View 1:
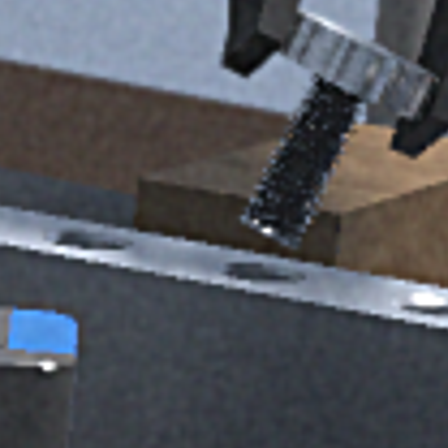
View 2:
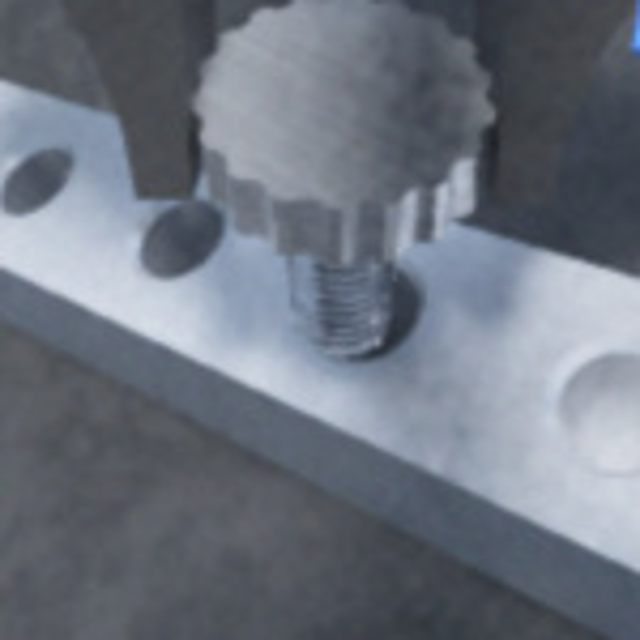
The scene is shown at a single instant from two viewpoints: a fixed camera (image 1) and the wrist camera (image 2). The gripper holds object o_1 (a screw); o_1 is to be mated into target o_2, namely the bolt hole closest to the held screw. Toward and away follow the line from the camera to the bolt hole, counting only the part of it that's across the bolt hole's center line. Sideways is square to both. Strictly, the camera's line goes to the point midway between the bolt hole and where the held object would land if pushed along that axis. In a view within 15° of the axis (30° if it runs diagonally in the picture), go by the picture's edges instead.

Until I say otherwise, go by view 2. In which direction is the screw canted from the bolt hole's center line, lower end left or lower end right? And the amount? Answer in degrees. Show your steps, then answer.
Lower end at (340, 315)
30 mm back along its center line: (343, 98)
If it were straight, that would be at (205, 125)
The difference has a component of 127.9 px right
At about 12.57 px/mm, that's 127.9 / 12.57 = 10.2 mm
Its upper end leans asin(10.2 / 30) = 20° that way, so its lower end points left
Answer: 20° left
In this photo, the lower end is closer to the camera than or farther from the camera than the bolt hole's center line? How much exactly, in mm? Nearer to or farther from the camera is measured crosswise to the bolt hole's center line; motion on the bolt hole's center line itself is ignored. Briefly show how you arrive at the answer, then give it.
View 2: lower end at (340, 315), bolt hole at (365, 306)
View 1: lower end at (268, 233), bolt hole at (260, 272)
Let g be the gap along the axis, d the offset away from view 2's camera, and s the offset to the right in view 2
s ≈ -2.5 mm
In view 2 it looks 0.6 mm out along the axis: 0.61 g + 0.79 d + 0.01 s = 0.6
In view 1 it looks 5.7 mm out along the axis: 0.98 g + 0.16 d + 0.12 s = 5.7
Solving: g = 6.9 mm, d = -4.5 mm
Answer: 4.5 mm closer
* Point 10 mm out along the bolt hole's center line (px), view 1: (266, 205)
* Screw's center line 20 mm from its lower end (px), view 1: (330, 109)
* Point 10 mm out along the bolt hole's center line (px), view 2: (330, 254)
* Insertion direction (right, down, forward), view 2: [0.36, 0.67, 0.65]
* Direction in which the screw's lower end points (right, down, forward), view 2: [-0.01, 0.74, 0.67]
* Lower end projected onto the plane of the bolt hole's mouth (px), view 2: (365, 349)
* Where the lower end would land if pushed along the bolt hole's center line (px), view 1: (264, 280)
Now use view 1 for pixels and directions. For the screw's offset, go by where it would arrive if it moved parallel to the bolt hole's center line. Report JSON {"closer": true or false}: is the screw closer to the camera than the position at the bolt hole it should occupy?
{"closer": true}
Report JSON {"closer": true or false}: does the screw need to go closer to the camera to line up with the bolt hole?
{"closer": false}
